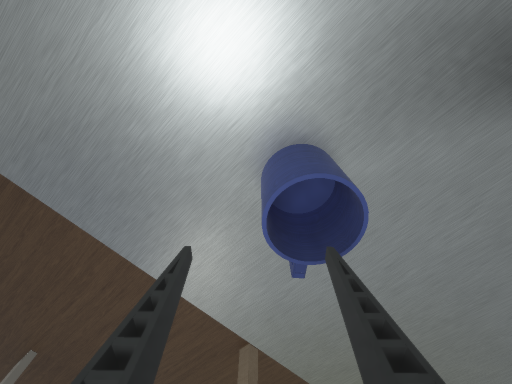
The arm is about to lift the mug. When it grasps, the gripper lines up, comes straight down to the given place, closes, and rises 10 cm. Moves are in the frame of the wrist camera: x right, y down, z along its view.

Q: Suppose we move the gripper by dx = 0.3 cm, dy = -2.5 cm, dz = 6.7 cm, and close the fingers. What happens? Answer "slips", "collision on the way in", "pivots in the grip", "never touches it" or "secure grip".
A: secure grip

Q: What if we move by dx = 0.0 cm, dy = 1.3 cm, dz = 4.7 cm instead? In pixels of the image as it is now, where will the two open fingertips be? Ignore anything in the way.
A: [206, 255] and [309, 255]

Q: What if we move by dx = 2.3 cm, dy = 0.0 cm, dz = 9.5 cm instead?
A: [239, 229] and [322, 229]

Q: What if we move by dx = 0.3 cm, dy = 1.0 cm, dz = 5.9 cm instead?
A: [213, 247] and [310, 248]

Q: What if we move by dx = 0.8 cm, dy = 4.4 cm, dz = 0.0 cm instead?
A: [204, 324] and [338, 325]
